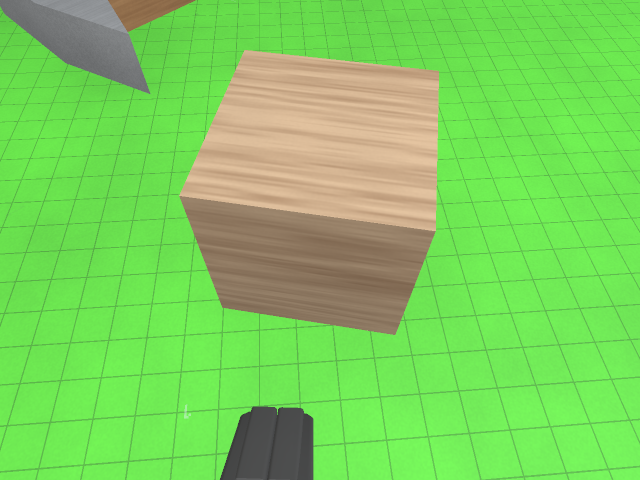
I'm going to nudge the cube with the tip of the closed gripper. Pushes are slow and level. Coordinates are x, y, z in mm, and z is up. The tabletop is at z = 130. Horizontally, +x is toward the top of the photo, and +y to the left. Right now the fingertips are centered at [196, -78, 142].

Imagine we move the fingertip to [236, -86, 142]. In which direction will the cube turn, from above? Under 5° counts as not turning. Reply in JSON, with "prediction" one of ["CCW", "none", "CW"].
{"prediction": "none"}

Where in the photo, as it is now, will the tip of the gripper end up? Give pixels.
[308, 280]

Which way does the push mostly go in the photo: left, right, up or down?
up

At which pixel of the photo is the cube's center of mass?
[322, 197]

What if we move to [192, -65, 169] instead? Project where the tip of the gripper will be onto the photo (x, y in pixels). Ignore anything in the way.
[201, 405]
